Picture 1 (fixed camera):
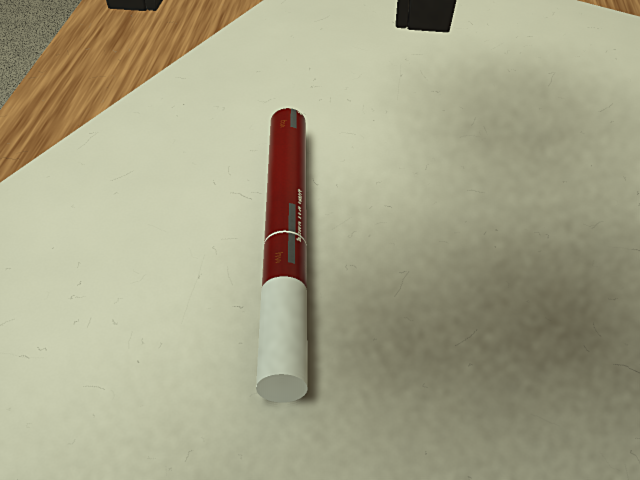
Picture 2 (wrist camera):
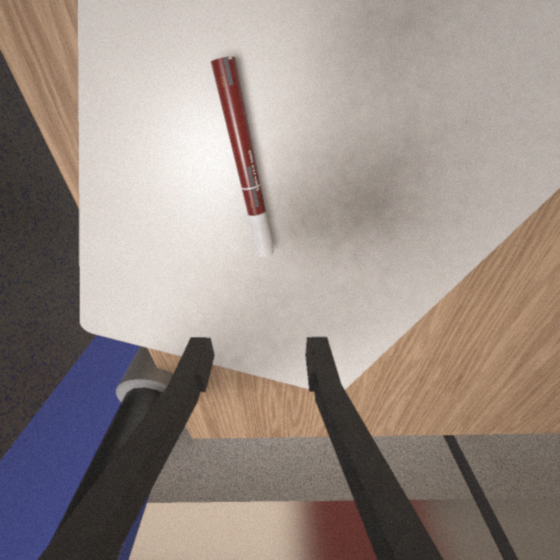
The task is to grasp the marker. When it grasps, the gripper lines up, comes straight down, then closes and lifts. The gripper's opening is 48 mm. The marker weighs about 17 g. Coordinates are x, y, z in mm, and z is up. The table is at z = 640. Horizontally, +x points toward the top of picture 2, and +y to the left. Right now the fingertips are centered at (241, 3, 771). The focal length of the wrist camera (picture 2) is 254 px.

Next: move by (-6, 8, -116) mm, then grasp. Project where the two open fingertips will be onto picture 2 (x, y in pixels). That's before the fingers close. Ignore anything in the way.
(232, 248) and (285, 248)

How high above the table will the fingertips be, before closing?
14 mm

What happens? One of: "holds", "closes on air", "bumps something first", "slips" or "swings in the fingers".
slips

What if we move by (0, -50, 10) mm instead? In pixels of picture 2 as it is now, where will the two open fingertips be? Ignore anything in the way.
(311, 362) and (409, 362)

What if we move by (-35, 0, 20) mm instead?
(215, 419) and (305, 419)

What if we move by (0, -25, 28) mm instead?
(258, 397) and (369, 397)

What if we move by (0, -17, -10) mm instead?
(248, 332) and (336, 331)

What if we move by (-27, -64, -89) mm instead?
(313, 285) and (368, 284)

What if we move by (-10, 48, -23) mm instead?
(146, 327) and (224, 327)

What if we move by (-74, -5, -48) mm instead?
(244, 358) and (301, 358)

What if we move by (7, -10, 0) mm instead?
(231, 335) and (327, 335)
